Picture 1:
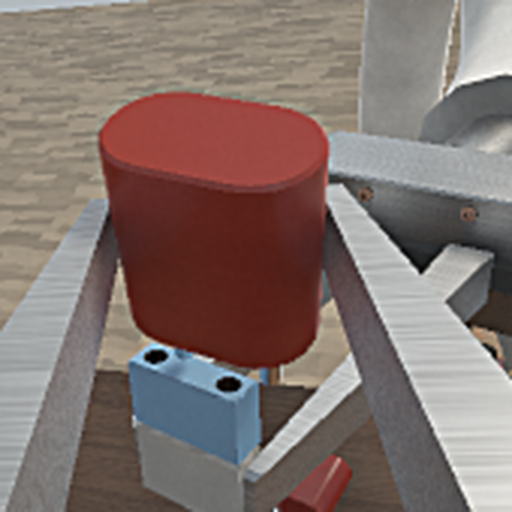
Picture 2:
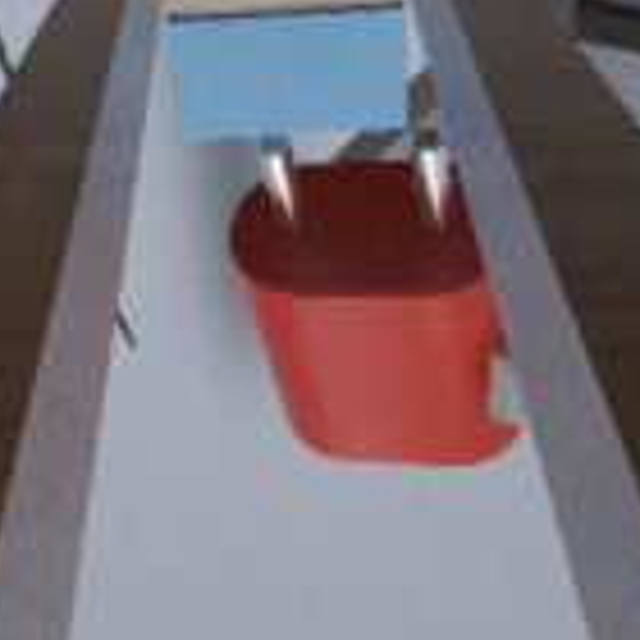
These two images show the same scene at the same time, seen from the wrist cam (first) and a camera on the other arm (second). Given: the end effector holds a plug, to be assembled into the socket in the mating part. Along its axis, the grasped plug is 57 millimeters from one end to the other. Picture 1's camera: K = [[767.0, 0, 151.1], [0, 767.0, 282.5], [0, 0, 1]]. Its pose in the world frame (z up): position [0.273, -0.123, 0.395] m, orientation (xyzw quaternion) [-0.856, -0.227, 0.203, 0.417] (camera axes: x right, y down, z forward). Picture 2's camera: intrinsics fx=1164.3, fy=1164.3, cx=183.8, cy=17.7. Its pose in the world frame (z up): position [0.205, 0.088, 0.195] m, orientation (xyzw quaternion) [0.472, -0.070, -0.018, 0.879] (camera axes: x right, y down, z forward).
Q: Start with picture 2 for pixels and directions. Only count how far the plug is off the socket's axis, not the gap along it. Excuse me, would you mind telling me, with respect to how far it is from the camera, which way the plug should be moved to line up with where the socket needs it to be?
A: Farther from the camera
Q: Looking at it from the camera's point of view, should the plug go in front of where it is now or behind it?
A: behind
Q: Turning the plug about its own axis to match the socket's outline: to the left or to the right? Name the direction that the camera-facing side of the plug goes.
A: Right
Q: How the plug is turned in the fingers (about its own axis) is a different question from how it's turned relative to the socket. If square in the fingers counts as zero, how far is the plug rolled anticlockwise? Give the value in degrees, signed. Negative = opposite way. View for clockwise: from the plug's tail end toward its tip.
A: -25
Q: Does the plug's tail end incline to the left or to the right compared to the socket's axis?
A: Right
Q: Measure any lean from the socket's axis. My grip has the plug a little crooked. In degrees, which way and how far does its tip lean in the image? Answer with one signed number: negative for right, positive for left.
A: 7°
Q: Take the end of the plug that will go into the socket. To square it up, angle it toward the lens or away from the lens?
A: Away from the lens
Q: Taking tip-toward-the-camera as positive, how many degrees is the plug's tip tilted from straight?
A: 13 degrees
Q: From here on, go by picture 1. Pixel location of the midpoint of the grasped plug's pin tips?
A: [226, 365]
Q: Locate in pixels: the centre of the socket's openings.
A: [190, 370]
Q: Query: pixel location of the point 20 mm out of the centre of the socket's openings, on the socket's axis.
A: [184, 288]
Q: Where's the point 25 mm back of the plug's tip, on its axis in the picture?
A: [220, 279]
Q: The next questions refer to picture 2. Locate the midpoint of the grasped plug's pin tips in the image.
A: [347, 139]
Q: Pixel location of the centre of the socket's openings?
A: [291, 117]
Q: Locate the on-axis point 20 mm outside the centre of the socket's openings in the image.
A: [298, 245]
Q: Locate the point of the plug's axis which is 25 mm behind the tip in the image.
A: [374, 266]
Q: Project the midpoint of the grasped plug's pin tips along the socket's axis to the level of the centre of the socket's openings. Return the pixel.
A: [346, 129]
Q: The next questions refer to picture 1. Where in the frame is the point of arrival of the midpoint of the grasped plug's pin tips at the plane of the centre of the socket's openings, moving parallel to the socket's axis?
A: [226, 371]
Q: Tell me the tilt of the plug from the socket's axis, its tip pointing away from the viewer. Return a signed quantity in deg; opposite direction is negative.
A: 15
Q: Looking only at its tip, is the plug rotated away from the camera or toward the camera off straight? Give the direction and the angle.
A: Away from the camera, 15°
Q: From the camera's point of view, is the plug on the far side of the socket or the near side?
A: The near side
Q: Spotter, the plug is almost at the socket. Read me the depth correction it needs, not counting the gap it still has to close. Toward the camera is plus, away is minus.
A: -1.2 mm
